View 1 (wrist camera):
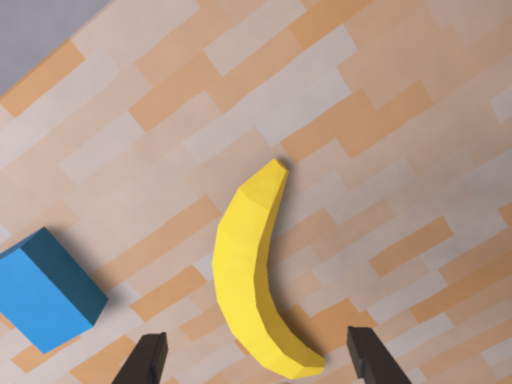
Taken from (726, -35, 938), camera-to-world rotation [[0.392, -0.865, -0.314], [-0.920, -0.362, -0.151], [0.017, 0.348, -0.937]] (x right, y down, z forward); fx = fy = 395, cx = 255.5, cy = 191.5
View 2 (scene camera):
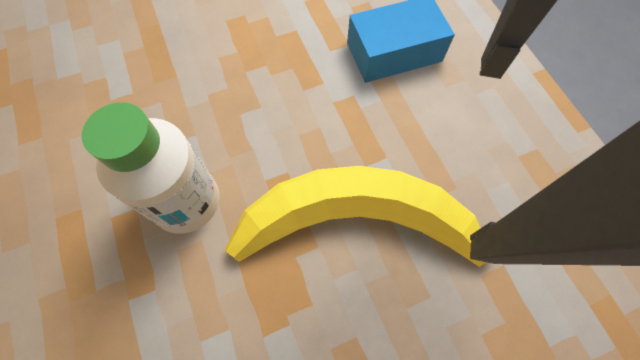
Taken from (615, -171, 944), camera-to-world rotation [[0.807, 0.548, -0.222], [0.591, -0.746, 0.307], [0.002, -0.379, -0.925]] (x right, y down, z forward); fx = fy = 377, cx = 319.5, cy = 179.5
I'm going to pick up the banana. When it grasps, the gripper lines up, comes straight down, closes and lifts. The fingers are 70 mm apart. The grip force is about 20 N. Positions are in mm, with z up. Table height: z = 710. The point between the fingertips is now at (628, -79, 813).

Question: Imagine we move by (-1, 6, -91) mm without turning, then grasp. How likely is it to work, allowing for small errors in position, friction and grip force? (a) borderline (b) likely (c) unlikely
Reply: a
